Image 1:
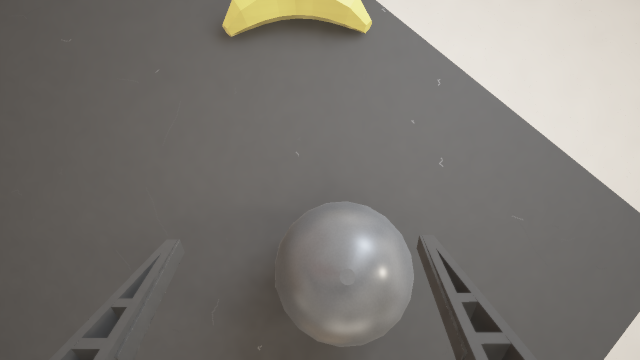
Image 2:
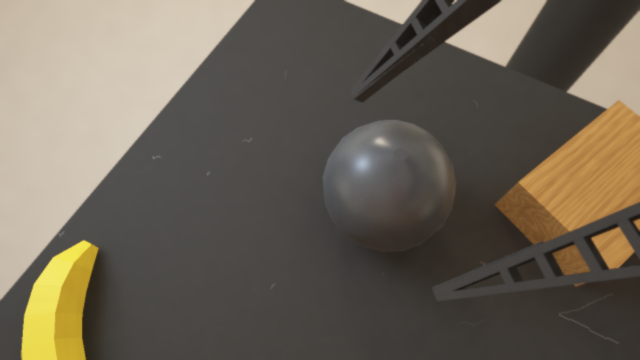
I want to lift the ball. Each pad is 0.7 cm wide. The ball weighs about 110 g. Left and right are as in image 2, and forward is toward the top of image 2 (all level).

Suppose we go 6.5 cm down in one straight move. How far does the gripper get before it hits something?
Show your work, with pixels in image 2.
Path of the gripper's tip: (393, 185) to (371, 233)
Height above the table: 8.4 cm to 1.9 cm
After 2.5 cm, a finger hits the ball at (356, 130).
Answer: About 2.5 cm
